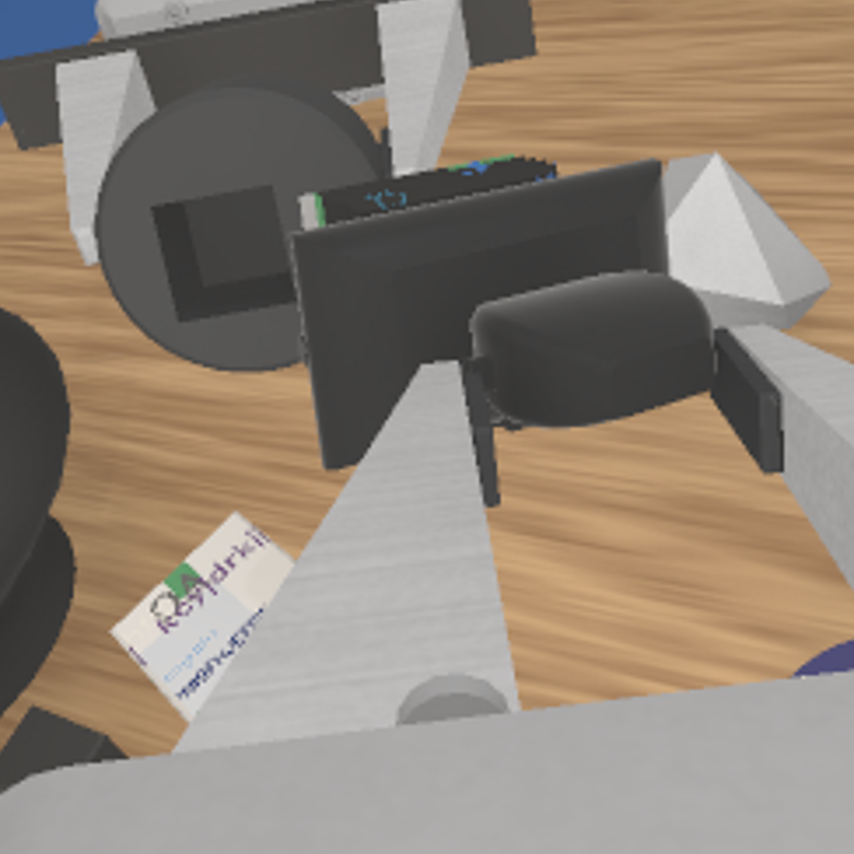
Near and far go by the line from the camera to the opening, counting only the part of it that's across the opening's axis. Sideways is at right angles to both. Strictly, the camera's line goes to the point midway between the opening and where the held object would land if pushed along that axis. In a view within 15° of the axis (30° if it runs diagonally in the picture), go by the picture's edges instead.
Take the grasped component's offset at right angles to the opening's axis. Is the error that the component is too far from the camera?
No

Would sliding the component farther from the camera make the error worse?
No

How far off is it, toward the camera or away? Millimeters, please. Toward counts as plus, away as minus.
+15.2 mm

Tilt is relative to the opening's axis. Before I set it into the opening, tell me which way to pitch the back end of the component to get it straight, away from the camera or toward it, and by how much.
Away from the camera by 14°

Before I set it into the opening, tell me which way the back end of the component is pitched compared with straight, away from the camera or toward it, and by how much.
Toward the camera by 14°

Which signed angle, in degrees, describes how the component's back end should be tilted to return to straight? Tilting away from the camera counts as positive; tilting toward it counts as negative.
+14°

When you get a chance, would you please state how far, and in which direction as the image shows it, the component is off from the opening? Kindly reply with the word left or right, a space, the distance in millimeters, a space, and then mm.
right 20.3 mm

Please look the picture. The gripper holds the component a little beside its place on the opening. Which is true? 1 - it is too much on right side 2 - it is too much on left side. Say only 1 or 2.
1

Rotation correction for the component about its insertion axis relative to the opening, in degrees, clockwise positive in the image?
-4

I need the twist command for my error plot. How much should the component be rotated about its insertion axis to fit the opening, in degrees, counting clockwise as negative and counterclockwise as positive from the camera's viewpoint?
4°

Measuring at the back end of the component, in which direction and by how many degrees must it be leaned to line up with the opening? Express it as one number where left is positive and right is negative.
+21°

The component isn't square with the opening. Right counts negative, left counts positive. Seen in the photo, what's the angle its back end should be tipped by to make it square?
21°
